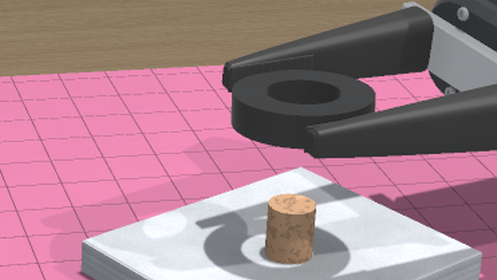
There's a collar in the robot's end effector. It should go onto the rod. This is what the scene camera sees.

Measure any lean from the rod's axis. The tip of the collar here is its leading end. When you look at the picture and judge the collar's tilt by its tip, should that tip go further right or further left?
The tip should go further left.

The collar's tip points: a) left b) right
b

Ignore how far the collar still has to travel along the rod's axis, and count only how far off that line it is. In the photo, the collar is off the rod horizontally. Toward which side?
The right side

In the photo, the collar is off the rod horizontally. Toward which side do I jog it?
The left side

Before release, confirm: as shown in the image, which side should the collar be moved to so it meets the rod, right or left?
Left

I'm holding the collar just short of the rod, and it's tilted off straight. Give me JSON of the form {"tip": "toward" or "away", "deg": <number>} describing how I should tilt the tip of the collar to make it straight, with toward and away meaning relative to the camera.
{"tip": "away", "deg": 3}

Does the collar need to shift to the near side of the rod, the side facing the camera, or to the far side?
near
